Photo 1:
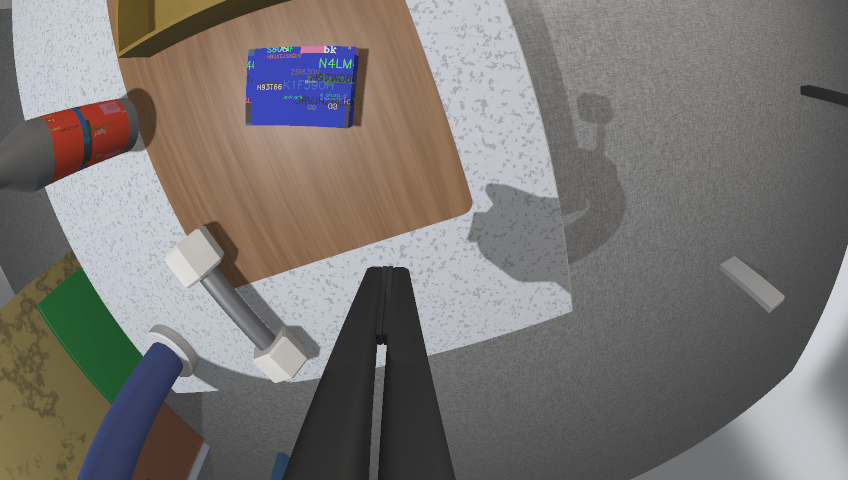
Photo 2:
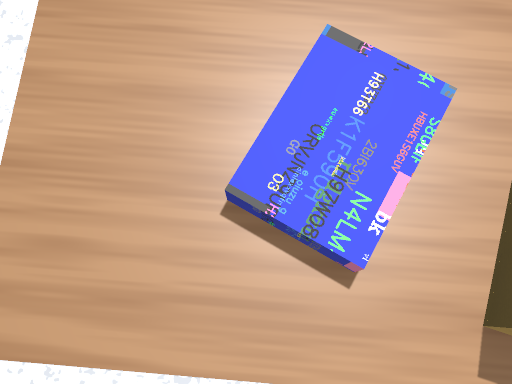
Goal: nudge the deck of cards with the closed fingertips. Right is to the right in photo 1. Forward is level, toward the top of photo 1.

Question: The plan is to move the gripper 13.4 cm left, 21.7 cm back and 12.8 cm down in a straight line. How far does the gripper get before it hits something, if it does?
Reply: About 24.5 cm
